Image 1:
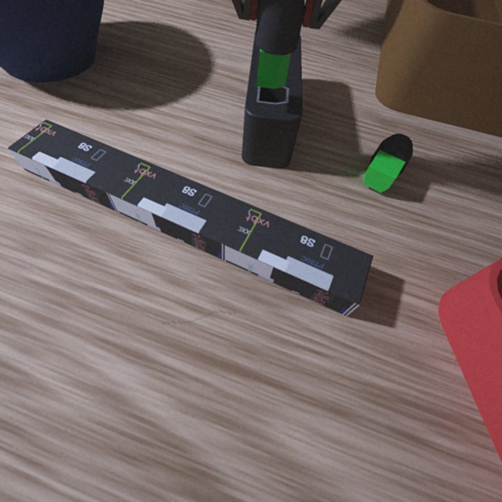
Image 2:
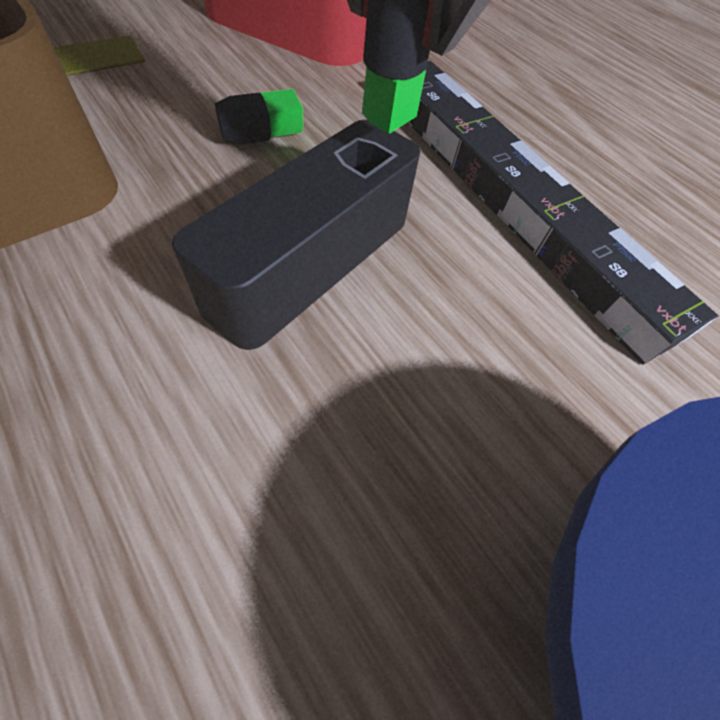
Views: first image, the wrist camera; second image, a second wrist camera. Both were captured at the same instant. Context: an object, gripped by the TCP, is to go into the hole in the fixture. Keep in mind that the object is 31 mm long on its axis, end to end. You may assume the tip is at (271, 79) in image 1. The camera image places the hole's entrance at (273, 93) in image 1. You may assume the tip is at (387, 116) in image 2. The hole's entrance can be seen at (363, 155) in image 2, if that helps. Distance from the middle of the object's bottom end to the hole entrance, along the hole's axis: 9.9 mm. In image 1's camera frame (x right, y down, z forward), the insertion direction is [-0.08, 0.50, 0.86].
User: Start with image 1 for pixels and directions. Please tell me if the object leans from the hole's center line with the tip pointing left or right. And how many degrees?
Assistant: left, 0.2 degrees
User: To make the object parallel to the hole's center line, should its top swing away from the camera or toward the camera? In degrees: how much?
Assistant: away, 1.4 degrees
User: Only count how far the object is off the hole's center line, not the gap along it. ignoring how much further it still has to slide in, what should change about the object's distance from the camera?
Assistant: make it farther
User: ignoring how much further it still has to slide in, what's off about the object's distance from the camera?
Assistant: it's too close
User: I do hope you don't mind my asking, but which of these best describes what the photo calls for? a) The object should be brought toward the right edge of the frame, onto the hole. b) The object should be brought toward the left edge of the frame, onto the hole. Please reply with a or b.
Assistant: a
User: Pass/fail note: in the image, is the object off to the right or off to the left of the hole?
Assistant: Off to the left
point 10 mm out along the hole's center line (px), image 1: (276, 70)
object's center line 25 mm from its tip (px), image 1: (281, 5)
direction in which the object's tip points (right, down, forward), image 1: [-0.08, 0.48, 0.88]
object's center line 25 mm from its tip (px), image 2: (402, 8)
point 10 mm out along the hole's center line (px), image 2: (366, 122)
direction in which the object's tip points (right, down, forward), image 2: [-0.09, 0.51, 0.85]
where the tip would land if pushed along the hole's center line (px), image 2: (382, 149)
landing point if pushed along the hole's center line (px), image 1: (268, 101)
